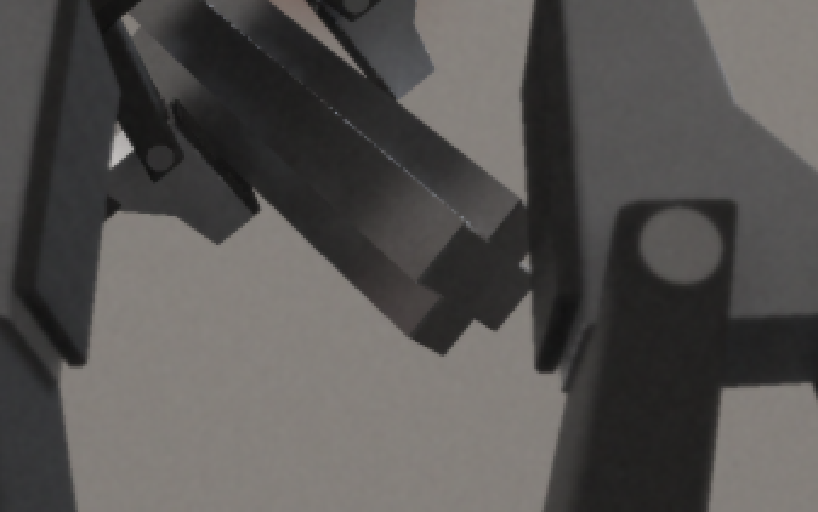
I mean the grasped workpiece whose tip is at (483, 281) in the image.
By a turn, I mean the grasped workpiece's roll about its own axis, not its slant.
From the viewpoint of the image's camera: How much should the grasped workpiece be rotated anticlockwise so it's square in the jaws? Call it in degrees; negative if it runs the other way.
-7
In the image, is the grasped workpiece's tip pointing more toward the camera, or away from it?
toward
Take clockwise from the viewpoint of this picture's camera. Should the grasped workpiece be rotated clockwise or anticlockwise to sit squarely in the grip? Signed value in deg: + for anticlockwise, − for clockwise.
-7
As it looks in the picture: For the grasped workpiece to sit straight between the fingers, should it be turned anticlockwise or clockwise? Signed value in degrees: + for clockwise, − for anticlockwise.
7
